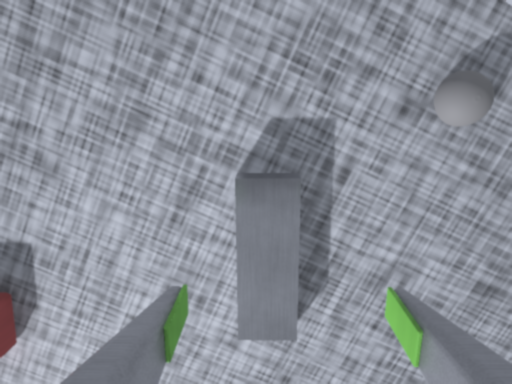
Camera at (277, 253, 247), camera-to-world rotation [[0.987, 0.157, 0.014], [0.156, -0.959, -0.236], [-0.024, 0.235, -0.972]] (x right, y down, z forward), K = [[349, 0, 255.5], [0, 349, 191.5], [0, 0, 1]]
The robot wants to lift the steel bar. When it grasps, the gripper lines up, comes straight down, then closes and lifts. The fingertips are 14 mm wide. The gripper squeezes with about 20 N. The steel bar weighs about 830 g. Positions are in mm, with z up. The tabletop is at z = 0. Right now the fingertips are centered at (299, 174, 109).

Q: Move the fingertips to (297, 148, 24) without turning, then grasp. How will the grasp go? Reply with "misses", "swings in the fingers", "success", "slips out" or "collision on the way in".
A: misses
